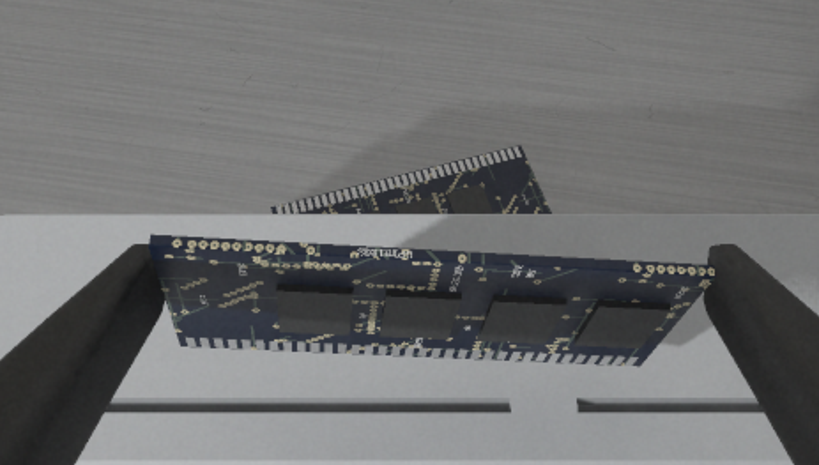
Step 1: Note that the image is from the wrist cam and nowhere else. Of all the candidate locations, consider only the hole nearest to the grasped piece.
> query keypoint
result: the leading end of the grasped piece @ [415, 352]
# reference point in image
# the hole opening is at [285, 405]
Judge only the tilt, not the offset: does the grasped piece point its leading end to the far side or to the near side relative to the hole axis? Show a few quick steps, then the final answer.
Leading end at [415, 352]
30 mm back along its center line: [438, 264]
If it were straight, that would be at [411, 251]
The difference has a component of 16.6 px to the near side
At about 7.04 px/mm, that's 16.6 / 7.04 = 2.4 mm
Its tail end leans asin(2.4 / 30) = 5° that way, so its leading end points to the far side
So: Far side
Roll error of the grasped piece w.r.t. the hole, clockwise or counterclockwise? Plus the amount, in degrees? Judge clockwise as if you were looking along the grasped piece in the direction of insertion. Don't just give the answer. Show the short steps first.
Across its leading end, its midline runs from [190, 342] to [630, 361]
Matched to the hole, that would run from [190, 342] to [630, 361]
So it's rolled about 0°
So: 0 degrees
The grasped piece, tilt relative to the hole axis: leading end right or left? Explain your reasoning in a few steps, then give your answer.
Leading end at [415, 352]
30 mm back along its center line: [438, 264]
If it were straight, that would be at [411, 251]
The difference has a component of 22.9 px right
At about 7.96 px/mm, that's 22.9 / 7.96 = 2.9 mm
Its tail end leans asin(2.9 / 30) = 6° that way, so its leading end points left
So: Left
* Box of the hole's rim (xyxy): [62, 398, 506, 412]
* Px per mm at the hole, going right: 6.5
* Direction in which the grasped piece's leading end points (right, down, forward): [-0.11, 0.56, 0.82]
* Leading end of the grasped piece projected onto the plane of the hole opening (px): [416, 375]
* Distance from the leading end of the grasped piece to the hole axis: 21.0 mm
